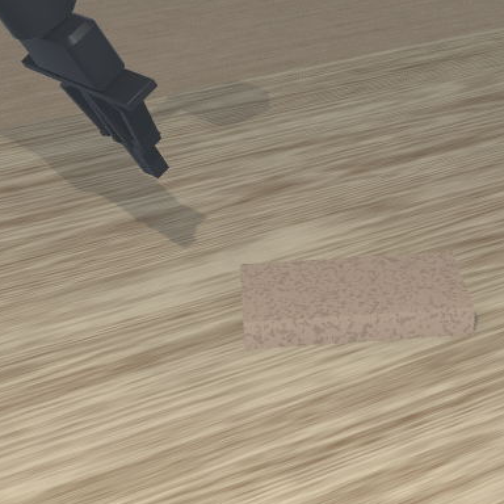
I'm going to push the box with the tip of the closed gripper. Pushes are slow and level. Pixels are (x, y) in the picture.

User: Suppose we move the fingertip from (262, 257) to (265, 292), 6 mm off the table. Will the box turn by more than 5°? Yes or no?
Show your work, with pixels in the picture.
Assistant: In the picture, it goes mostly down.
The center of mass is at (353, 298). Projected to the push's height, it's at (353, 303).
The push's line passes left of the center of mass.
Pushing down, left of the center of mass, turns it counterclockwise.
Answer: Yes
